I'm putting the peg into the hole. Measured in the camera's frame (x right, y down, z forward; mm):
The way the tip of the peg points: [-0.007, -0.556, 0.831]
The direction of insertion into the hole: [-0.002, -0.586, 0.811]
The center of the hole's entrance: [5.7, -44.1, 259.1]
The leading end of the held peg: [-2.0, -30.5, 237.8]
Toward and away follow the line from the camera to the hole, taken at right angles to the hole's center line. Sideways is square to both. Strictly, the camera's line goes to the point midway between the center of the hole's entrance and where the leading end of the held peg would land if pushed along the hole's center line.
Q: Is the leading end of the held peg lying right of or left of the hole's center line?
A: Left
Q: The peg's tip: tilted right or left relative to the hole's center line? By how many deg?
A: 0°
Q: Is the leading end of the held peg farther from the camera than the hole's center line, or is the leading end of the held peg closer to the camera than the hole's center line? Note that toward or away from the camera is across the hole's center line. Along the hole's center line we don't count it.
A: Closer
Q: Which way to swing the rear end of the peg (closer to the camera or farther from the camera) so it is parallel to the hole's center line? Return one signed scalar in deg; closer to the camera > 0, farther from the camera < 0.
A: -2
